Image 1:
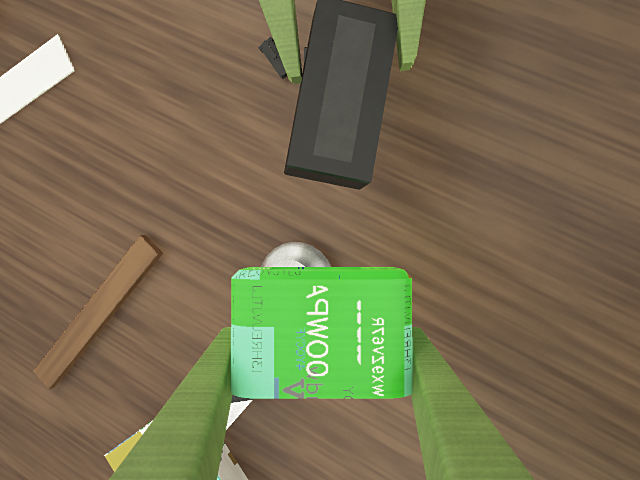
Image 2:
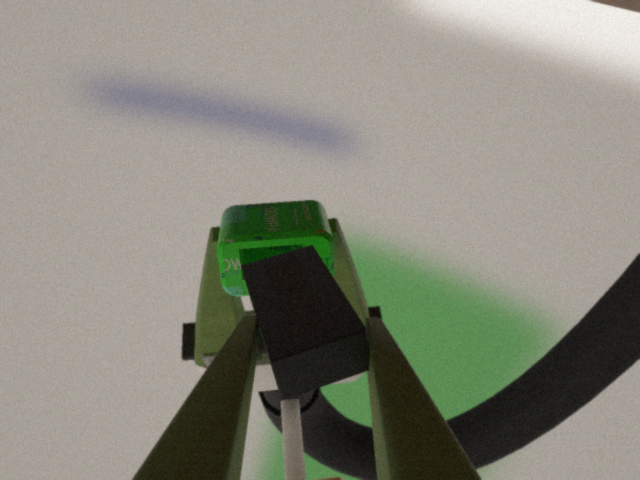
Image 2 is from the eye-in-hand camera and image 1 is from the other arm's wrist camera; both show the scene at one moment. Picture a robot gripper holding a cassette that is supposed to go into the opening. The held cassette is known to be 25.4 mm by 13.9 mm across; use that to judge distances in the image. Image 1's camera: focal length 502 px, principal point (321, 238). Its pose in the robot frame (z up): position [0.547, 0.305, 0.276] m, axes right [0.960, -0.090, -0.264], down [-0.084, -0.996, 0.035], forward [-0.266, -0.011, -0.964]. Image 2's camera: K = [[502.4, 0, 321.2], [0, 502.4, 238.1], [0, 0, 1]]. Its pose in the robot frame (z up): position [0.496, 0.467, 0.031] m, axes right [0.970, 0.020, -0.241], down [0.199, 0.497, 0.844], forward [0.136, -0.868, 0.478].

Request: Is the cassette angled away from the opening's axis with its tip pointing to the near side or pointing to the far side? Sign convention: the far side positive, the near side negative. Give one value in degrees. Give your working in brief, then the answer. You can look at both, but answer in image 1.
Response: If it were straight, the cassette would be seen about 98° from end-on
It's seen about 101° from end-on
Its tail end leans 101 - 98 = 3° to the far side, so its tip points to the near side
Answer: -3
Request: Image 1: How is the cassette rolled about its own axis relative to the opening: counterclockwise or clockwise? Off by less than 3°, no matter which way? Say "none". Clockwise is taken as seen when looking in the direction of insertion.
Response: Counterclockwise
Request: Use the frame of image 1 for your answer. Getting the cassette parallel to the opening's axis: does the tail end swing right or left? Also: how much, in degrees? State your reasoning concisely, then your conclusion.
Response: Tip at (325, 179)
50 mm back along its center line: (353, 23)
If it were straight, that would be at (325, 17)
The difference has a component of 28.4 px right
At about 3.22 px/mm, that's 28.4 / 3.22 = 8.8 mm
Its tail end leans asin(8.8 / 50) = 10° that way, so its tip points left
Answer: 10° left
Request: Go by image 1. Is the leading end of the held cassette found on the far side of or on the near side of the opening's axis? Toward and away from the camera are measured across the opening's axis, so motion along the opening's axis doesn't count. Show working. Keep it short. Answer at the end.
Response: Image 1: tip at (325, 179), opening at (315, 268)
Image 2: tip at (280, 271), opening at (273, 262)
Let g be the gap along the axis, d the offset away from image 1's camera, and s the offset to the right in image 1
s ≈ 2.9 mm
In image 1 it looks 27.2 mm out along the axis: 1.0 g + 0.04 d = 27.2
In image 2 it looks 3.3 mm out along the axis: 0.51 g - 0.86 d - 0.03 s = 3.3
Solving: g = 26.7 mm, d = 11.9 mm
Answer: Far side
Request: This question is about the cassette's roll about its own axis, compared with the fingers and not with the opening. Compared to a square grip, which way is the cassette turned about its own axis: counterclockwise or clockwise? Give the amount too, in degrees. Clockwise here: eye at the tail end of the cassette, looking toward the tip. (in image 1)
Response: 12° counterclockwise
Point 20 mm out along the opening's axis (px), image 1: (315, 197)
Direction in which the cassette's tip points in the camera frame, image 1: [-0.18, 0.98, -0.07]
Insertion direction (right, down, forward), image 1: [0.00, 1.00, -0.02]
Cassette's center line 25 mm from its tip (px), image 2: (298, 309)
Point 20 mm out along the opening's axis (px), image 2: (274, 289)
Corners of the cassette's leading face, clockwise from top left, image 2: (242, 265), (310, 245), (317, 276), (251, 296)
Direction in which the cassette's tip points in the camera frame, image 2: [-0.28, -0.40, 0.87]
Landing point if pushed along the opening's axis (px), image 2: (278, 235)
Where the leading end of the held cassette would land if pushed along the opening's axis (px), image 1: (325, 266)
